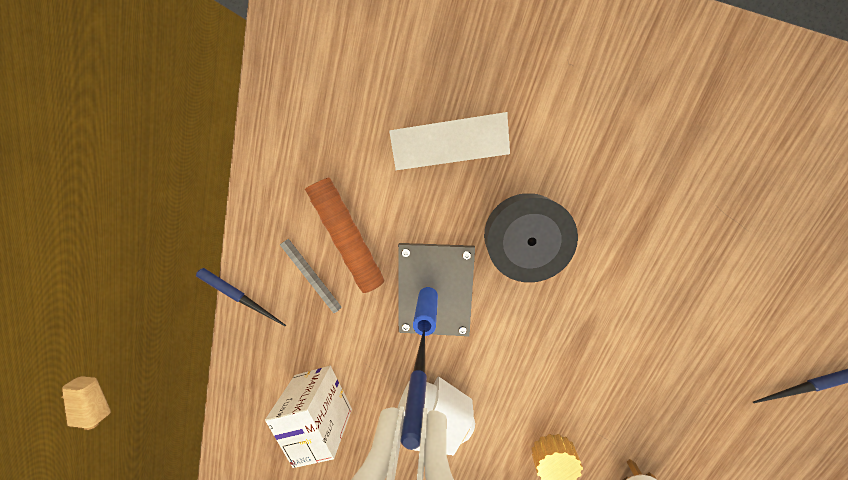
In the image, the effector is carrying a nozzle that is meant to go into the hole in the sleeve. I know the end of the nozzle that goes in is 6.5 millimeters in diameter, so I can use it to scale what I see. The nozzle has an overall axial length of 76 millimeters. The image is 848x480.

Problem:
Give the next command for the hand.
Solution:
It's lined up and straight, so push it straight in.
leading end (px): (424, 331)
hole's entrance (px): (424, 326)
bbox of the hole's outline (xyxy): [417, 319, 431, 332]
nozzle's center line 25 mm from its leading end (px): (420, 357)
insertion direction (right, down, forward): [0.07, -0.28, 0.96]
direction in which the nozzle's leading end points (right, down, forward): [0.06, -0.28, 0.96]
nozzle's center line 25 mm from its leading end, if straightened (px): (420, 357)
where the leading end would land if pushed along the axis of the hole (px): (424, 325)
